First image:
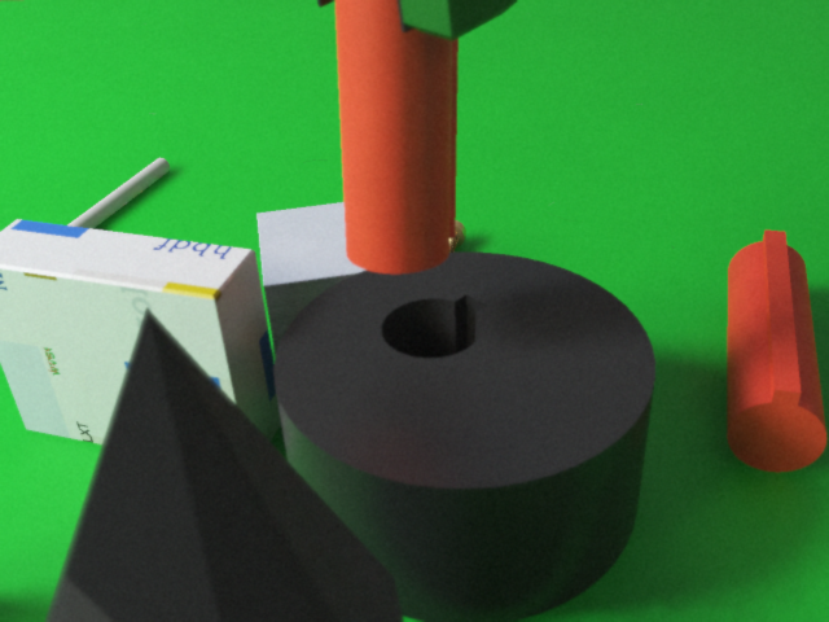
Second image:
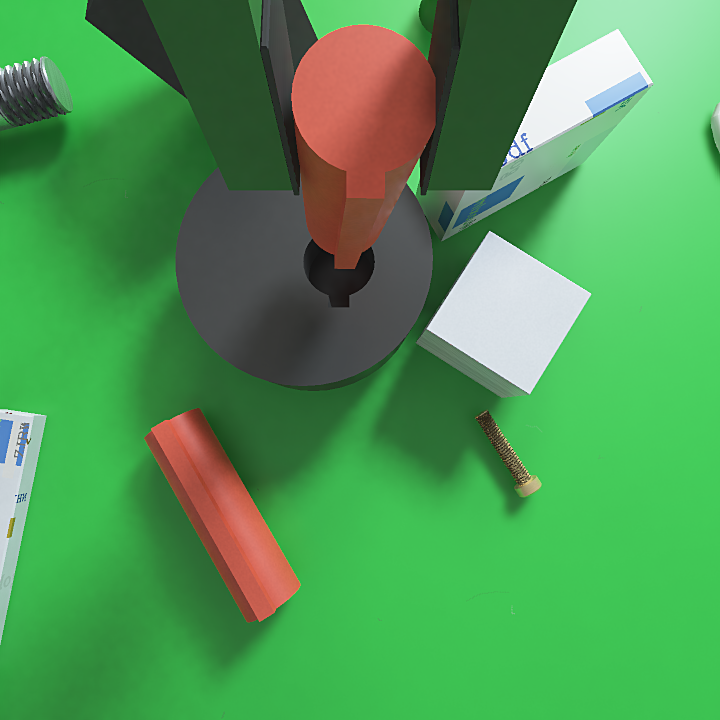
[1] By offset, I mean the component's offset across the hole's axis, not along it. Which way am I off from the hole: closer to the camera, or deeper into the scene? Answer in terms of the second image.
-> Deeper into the scene.

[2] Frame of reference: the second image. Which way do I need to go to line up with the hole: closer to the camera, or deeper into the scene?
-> Closer to the camera.

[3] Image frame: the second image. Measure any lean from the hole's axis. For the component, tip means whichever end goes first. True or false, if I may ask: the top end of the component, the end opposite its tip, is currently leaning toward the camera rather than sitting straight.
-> True

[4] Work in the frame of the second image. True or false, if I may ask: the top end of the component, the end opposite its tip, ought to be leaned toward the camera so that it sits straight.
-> False

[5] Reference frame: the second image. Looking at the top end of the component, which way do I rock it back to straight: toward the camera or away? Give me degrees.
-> Away from the camera, 7.3°

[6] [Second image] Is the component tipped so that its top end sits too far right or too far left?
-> right

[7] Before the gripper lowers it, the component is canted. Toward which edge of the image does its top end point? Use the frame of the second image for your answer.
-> Right

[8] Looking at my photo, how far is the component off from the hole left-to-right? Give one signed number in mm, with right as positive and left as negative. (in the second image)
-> +3.0 mm

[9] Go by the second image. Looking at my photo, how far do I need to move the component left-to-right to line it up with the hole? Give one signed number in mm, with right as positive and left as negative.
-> -3.0 mm

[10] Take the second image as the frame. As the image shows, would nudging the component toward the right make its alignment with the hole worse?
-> Yes
